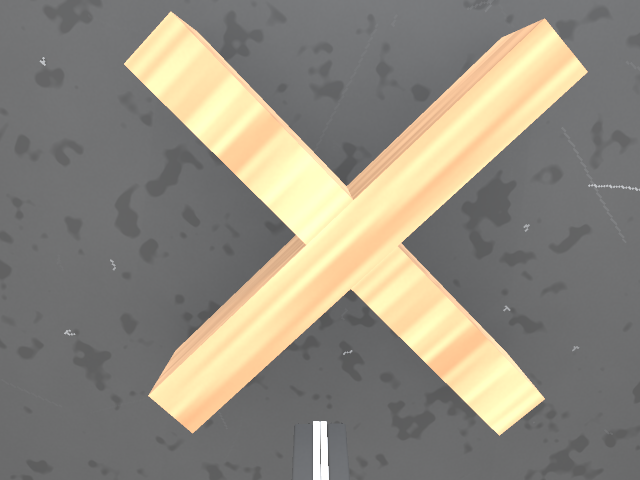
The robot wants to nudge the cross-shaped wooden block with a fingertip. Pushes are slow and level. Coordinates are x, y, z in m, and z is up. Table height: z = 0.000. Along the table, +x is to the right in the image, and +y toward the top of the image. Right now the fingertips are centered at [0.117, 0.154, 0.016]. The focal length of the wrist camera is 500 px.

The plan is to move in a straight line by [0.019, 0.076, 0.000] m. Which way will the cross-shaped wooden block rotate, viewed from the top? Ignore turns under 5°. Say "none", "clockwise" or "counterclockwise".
counterclockwise
